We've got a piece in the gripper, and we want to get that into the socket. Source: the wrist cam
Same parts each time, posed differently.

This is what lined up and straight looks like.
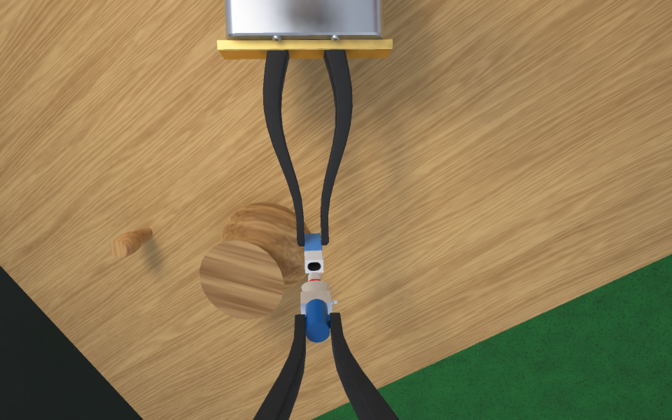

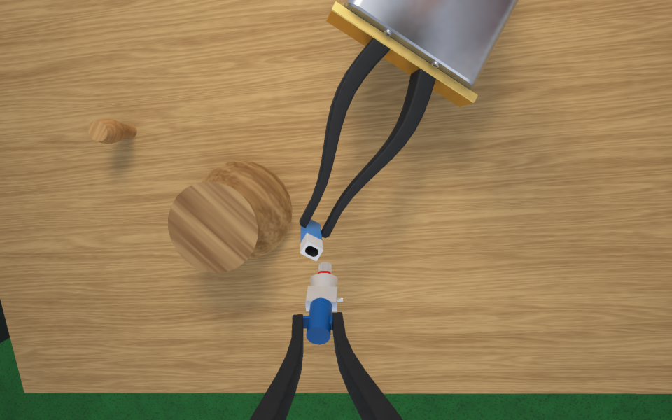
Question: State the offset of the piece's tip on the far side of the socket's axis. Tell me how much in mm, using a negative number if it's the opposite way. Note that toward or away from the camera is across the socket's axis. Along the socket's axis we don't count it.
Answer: 5.0
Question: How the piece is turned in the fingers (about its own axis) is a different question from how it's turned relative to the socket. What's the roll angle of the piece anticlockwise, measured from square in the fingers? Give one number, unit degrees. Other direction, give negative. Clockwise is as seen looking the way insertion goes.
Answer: 1
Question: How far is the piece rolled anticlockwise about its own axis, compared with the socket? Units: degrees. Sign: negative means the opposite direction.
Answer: 31
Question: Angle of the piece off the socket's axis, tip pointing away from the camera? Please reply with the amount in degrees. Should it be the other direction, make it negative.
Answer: -9
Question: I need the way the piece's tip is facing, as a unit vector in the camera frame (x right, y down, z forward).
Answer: [0.03, -0.46, 0.89]

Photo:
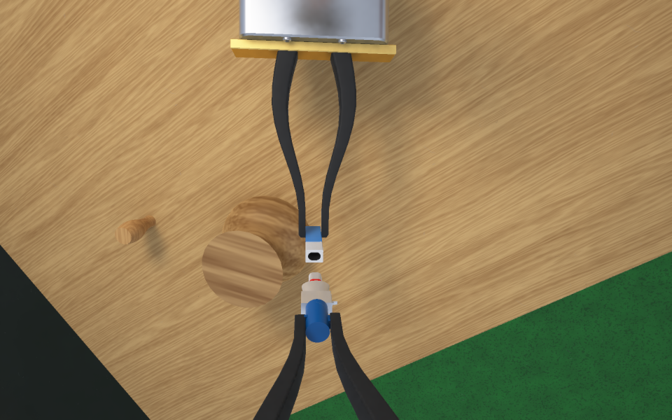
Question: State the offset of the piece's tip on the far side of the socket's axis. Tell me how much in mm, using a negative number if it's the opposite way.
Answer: -0.1
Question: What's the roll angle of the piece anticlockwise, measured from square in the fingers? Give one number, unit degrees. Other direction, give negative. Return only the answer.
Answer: -2
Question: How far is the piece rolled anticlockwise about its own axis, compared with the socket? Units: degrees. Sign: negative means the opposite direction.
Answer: 0
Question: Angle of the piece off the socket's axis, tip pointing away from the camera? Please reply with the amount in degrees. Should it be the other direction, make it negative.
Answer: 0
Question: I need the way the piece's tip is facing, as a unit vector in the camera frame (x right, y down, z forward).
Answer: [-0.07, -0.31, 0.95]

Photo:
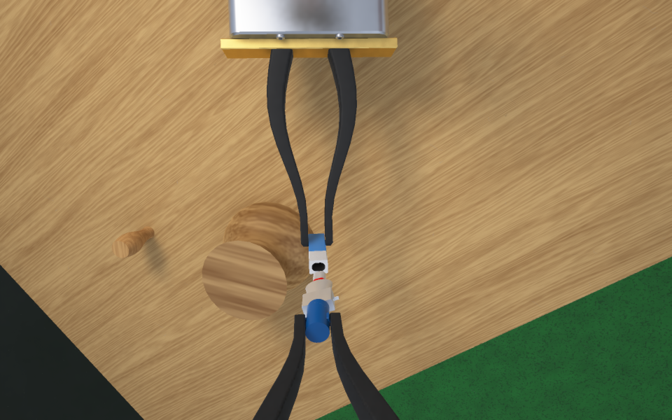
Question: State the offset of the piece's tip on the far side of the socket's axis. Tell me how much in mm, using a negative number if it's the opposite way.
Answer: 0.0
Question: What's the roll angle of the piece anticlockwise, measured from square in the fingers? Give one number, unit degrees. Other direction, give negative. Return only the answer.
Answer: 15
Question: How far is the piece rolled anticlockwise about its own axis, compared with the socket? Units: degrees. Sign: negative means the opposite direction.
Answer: 15
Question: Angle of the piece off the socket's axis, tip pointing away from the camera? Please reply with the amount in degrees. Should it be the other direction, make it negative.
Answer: -1
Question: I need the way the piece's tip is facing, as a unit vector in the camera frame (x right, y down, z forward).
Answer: [-0.02, -0.33, 0.95]

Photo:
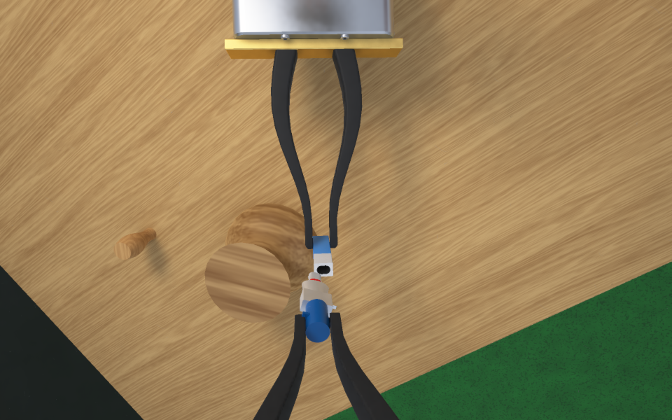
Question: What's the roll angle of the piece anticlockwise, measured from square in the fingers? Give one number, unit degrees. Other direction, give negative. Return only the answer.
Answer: -17
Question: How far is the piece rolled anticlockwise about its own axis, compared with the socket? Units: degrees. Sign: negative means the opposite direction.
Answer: -17
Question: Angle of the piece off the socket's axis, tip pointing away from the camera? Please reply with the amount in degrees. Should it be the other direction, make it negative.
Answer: 0
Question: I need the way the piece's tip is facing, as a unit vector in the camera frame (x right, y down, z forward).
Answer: [-0.08, -0.31, 0.95]

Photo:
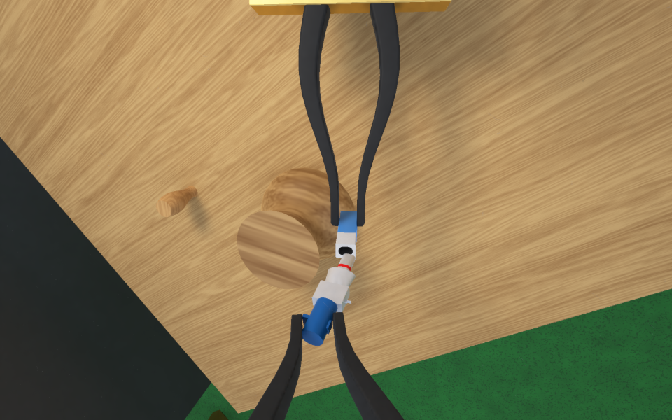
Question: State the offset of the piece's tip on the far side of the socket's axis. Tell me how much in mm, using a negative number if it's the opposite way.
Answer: 0.8
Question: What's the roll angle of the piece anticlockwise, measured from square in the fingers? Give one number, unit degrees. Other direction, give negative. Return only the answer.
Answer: 5
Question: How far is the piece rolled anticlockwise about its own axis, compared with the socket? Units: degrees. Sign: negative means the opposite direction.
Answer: 0
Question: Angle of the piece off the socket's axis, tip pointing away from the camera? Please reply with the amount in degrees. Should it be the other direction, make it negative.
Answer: -15
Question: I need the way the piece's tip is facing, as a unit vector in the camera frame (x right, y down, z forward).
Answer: [0.34, -0.60, 0.73]

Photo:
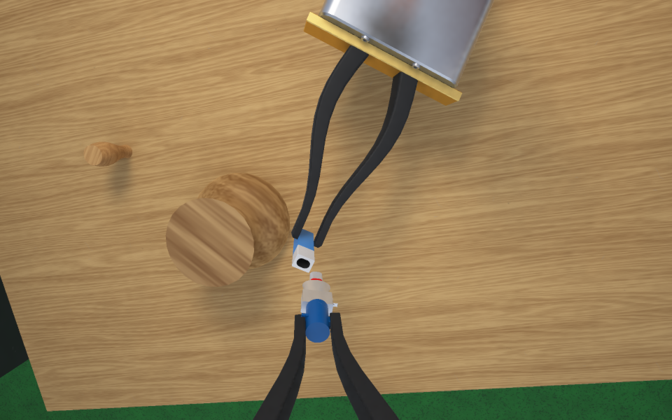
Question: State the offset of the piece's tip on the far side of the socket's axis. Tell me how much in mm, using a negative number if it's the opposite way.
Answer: 3.5
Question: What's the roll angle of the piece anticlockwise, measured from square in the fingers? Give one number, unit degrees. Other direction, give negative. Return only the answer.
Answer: -10
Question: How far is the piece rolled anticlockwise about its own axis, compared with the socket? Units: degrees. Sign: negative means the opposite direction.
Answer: 17
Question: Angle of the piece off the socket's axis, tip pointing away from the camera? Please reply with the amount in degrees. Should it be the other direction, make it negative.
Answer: 0
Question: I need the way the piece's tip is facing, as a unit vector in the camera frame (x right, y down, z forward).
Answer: [-0.06, -0.32, 0.95]

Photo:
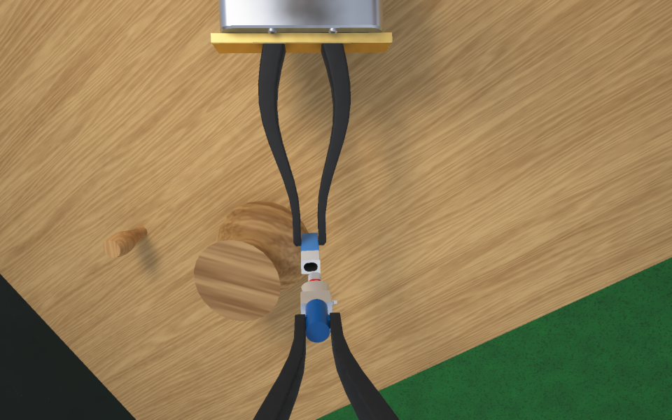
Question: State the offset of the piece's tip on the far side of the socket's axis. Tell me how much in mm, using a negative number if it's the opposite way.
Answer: 3.1
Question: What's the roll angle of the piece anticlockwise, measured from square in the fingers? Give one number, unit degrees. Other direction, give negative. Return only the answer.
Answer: 0
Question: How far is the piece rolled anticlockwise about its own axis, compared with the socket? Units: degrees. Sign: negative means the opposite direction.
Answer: 0
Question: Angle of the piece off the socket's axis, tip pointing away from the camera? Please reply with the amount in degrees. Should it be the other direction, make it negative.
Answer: 0
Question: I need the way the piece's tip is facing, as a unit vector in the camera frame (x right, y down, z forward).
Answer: [-0.08, -0.31, 0.95]
